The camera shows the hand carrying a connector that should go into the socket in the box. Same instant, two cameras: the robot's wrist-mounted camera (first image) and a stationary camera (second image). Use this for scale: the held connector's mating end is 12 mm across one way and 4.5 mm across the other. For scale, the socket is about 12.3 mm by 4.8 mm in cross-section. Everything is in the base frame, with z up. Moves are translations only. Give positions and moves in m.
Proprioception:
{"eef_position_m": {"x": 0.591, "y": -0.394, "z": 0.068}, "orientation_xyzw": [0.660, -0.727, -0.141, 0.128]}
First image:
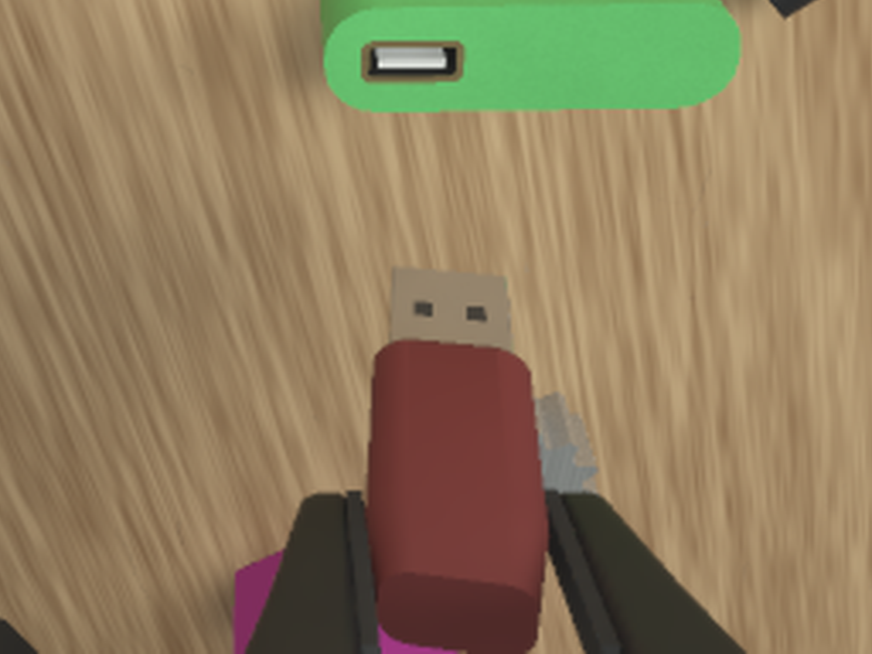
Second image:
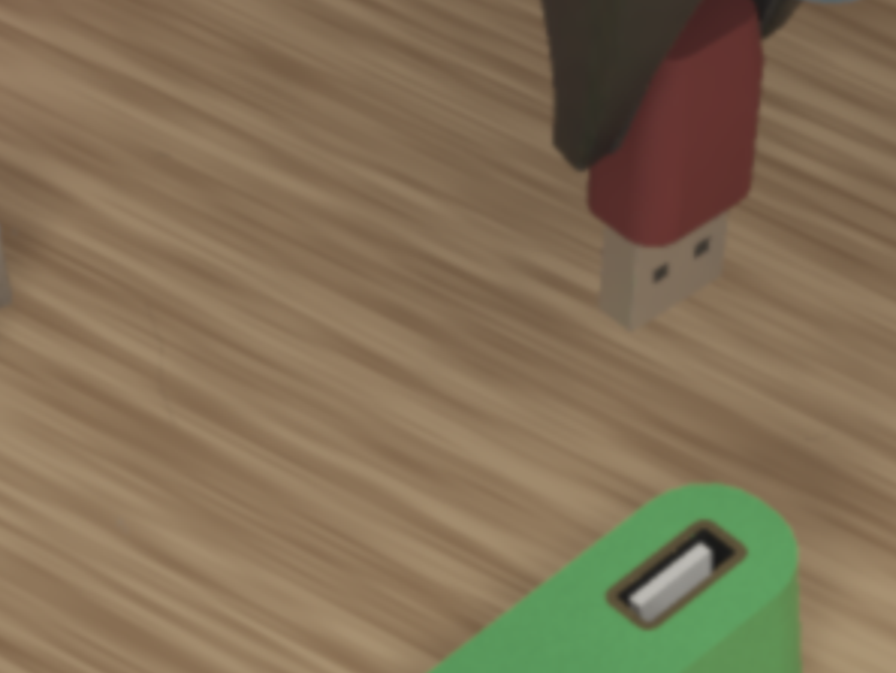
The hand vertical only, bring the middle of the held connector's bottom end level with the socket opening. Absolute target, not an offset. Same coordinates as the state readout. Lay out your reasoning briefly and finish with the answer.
Now at {"x": 0.591, "y": -0.394, "z": 0.068}
Move by {"x": 0.000, "y": 0.000, "z": -0.040}
x: 0.591 + 0.000 = 0.591
y: -0.394 + 0.000 = -0.394
z: 0.068 - 0.040 = 0.028
Answer: {"x": 0.591, "y": -0.394, "z": 0.028}

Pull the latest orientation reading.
[0.660, -0.727, -0.141, 0.128]

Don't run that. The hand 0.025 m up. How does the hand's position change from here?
{"x": 0.000, "y": 0.000, "z": 0.025}
